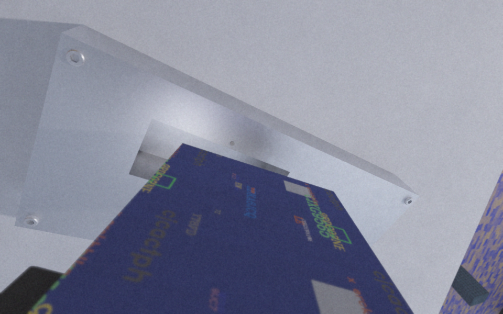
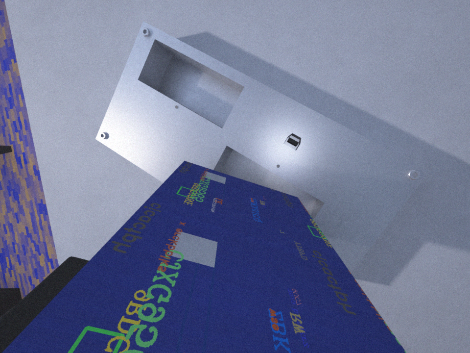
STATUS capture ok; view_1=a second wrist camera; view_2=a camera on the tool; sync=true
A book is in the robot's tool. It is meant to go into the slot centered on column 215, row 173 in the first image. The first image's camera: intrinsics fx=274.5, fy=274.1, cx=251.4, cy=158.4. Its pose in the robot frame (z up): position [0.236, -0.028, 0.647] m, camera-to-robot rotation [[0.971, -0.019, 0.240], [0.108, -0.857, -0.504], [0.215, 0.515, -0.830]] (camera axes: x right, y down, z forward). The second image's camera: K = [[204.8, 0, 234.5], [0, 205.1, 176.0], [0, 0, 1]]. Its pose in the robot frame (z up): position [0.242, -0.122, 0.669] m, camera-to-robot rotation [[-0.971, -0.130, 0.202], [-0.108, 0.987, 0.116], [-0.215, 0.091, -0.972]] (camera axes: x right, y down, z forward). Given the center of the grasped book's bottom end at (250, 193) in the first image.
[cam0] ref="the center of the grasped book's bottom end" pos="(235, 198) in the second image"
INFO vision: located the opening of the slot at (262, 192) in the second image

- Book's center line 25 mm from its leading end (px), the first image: (250, 227)
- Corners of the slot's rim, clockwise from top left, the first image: (151, 118), (290, 172), (261, 213), (128, 174)
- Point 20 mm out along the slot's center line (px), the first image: (220, 201)
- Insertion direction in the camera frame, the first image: [-0.21, -0.52, 0.83]
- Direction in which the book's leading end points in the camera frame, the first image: [0.00, -0.32, 0.95]
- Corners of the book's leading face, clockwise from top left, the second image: (184, 160), (297, 197), (281, 232), (173, 200)
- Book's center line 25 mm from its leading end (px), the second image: (235, 223)
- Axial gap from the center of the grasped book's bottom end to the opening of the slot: 18.6 mm
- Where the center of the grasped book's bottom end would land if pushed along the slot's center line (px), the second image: (241, 192)
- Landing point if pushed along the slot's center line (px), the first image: (242, 168)
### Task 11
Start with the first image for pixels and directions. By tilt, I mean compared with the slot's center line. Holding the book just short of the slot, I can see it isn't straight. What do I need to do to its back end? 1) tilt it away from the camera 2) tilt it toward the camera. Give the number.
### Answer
1
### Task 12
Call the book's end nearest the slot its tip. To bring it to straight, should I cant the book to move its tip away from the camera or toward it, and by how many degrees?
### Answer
Tip toward the camera, 15°
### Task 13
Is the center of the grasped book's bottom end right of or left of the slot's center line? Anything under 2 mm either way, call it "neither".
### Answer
Right
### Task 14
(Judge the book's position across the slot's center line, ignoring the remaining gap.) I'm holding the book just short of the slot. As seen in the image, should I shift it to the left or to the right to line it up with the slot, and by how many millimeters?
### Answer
To the left, 12.6 mm
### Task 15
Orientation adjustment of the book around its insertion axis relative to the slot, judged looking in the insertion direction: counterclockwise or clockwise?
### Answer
clockwise
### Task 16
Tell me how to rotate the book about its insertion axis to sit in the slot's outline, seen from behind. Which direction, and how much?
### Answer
Clockwise, 10 degrees
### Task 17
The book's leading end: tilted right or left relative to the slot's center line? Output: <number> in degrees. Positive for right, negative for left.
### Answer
10
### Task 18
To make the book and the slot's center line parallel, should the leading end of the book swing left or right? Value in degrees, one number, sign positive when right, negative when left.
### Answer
-10
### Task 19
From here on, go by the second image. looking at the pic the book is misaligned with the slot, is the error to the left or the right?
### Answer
to the left
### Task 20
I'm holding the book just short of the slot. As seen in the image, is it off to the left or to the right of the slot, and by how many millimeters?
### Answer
To the left, 12.7 mm
